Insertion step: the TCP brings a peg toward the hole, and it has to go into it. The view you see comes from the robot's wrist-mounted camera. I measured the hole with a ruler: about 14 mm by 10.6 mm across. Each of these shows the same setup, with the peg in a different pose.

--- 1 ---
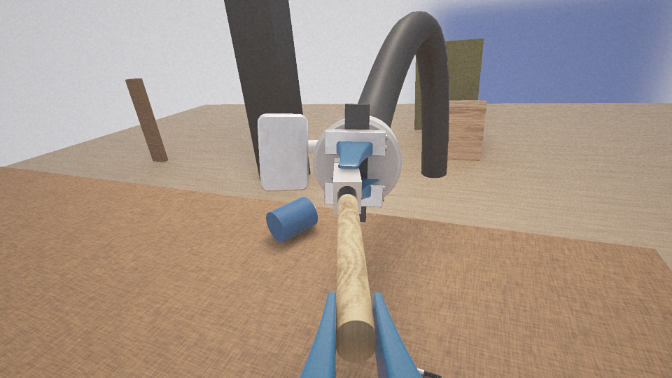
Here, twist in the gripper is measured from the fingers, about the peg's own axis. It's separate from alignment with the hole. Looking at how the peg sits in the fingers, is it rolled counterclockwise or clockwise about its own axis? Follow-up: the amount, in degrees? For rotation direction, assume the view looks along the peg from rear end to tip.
0.0°
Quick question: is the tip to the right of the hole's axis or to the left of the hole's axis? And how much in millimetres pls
0.0 mm
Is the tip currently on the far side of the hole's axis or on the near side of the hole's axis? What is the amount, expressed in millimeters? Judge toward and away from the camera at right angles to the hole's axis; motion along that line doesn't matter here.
0.0 mm
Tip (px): (347, 206)
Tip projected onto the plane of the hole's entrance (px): (347, 198)

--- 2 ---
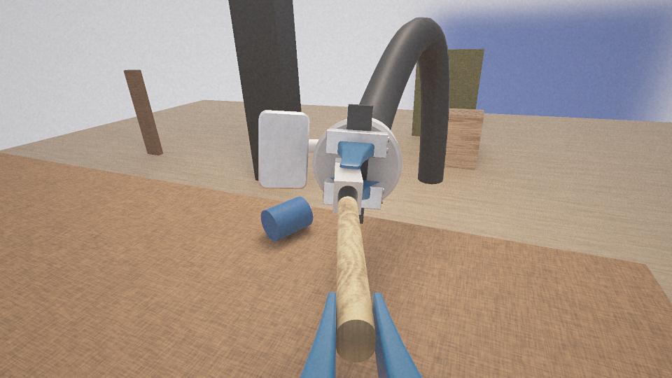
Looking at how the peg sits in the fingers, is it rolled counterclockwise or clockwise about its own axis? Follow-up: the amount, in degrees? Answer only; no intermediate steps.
0.0°
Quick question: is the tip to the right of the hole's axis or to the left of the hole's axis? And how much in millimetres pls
Left, 0.4 mm
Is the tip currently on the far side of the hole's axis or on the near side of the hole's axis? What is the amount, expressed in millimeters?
Far side, 1.9 mm
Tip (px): (347, 208)
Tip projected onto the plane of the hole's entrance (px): (347, 201)

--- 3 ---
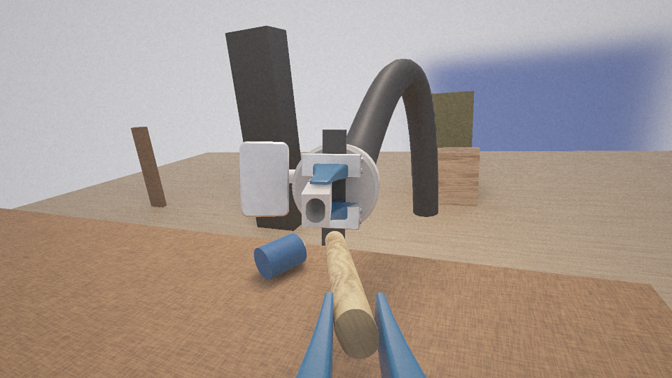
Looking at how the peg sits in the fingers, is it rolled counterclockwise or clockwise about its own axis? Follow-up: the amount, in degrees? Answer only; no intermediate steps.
Counterclockwise, 25.9°
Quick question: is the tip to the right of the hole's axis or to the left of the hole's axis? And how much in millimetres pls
Right, 13.3 mm
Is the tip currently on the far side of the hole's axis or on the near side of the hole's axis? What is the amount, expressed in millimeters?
Far side, 12.7 mm
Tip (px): (336, 243)
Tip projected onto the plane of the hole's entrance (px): (336, 236)

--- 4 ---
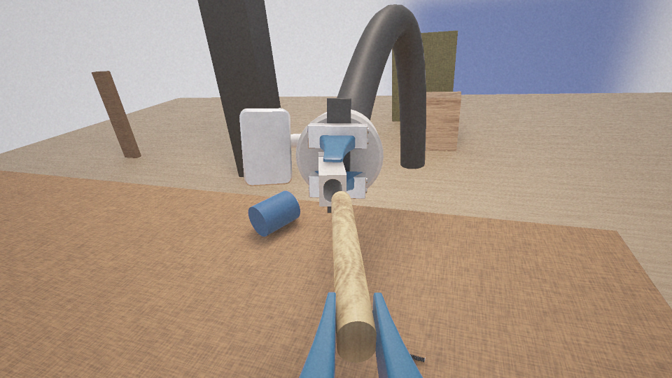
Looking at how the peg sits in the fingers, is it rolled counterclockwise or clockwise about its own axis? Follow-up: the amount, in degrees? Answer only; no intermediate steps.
0.0°
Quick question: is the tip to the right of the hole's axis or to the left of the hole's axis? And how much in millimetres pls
Right, 3.4 mm
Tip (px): (341, 203)
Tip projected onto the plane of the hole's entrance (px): (338, 190)
